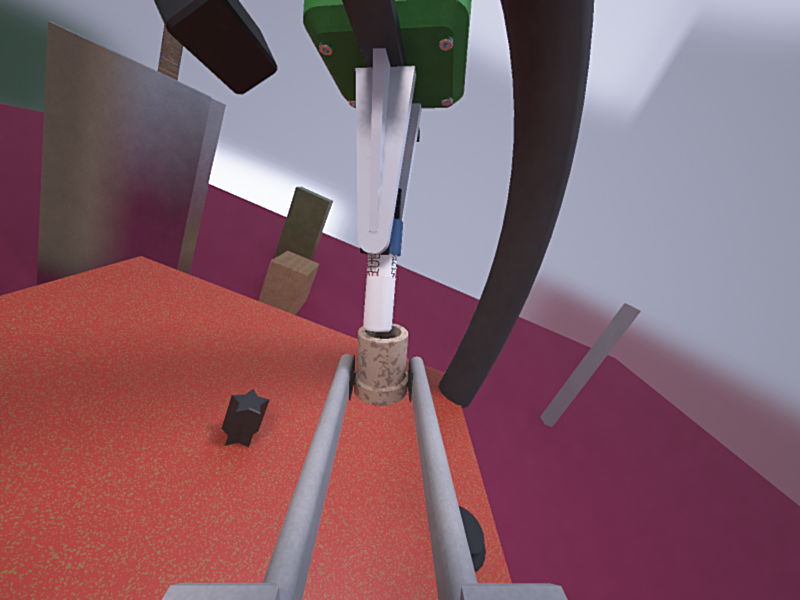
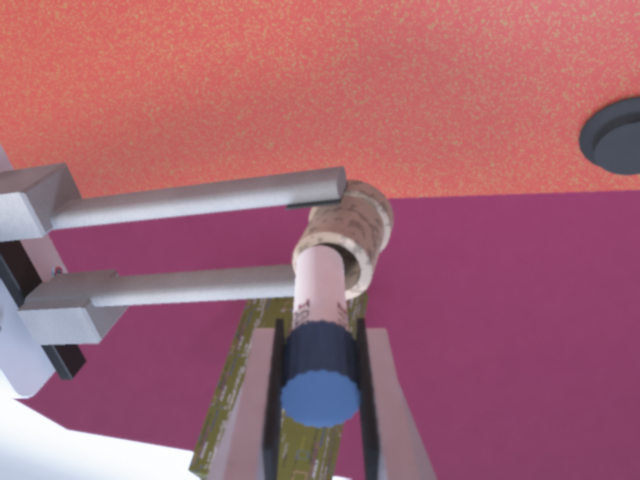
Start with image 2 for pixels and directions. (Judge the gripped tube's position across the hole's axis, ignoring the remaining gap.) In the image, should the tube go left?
No
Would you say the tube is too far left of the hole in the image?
Yes
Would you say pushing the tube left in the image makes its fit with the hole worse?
Yes
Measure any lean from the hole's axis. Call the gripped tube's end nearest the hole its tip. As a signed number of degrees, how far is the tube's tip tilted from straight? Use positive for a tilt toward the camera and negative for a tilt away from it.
-6°
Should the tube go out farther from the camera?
Yes
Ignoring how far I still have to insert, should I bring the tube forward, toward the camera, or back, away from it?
I should bring it back.
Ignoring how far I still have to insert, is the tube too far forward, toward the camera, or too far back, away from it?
It's too far forward.
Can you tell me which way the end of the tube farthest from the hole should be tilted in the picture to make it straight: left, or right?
Left
